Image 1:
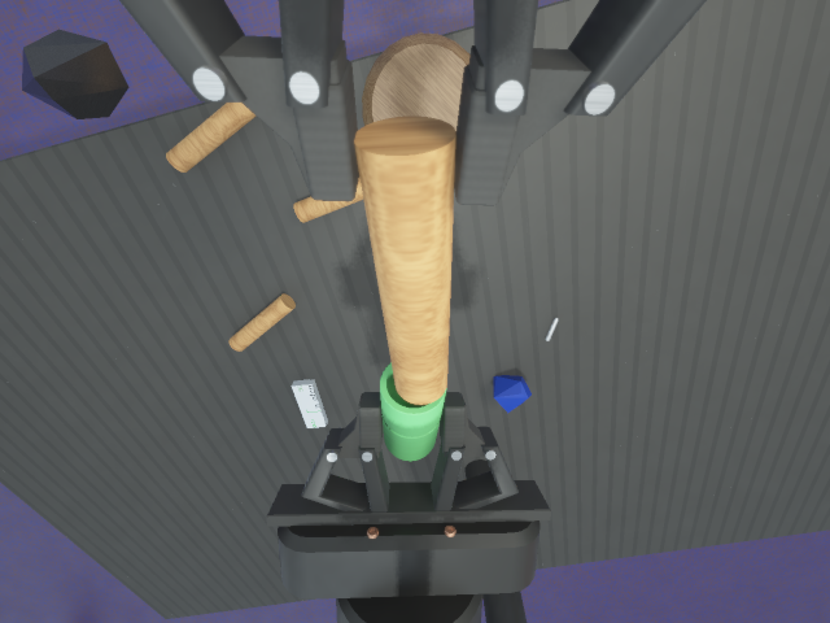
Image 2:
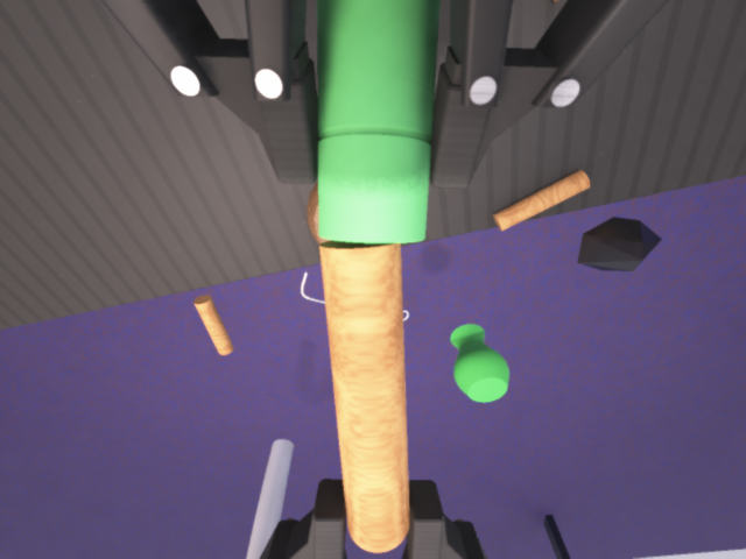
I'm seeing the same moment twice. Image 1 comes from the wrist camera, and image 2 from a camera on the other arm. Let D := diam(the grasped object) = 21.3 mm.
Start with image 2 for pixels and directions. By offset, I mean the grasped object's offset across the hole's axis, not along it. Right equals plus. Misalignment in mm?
-3.1 mm
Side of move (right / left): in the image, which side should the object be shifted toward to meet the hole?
Right
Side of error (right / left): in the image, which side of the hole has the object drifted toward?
Left
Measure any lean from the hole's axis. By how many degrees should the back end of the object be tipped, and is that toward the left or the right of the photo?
4.9°, toward the left.
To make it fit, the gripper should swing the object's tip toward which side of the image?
Right
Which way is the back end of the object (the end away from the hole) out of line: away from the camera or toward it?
Away from the camera
